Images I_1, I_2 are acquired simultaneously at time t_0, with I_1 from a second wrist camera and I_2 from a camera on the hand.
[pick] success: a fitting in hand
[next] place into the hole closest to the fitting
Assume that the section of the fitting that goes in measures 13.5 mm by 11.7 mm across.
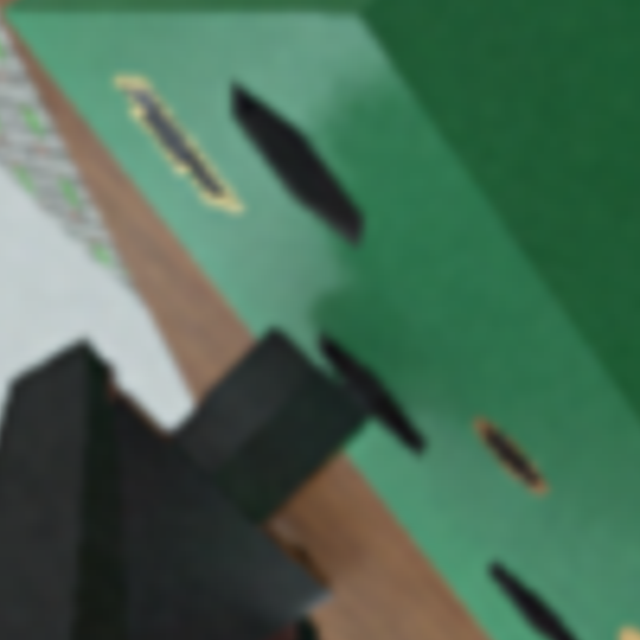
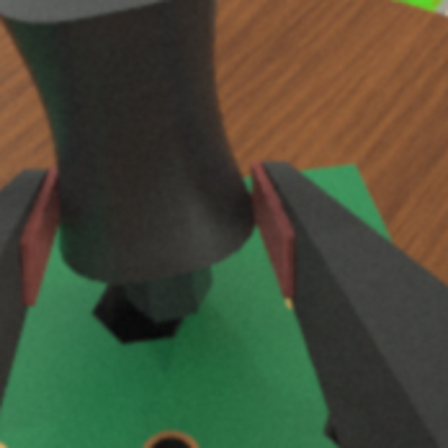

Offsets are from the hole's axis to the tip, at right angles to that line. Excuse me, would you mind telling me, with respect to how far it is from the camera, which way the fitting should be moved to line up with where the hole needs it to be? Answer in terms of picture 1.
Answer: Farther from the camera
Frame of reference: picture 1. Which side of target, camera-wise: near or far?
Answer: Near.
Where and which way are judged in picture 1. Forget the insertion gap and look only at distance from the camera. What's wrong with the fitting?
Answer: Too close to the camera.
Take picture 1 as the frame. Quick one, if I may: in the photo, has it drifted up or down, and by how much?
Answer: Up, 4 mm
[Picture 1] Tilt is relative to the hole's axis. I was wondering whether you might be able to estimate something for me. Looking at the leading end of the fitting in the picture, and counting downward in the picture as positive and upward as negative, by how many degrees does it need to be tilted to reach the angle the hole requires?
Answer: +4°
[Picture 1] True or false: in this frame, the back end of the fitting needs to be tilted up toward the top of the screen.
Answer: True
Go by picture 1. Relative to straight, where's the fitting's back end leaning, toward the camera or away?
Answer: It's leaning away from the camera.
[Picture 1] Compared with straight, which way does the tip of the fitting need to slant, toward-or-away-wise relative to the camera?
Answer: Away from the camera
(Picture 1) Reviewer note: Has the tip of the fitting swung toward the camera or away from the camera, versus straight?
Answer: The tip has swung 9° toward the camera.
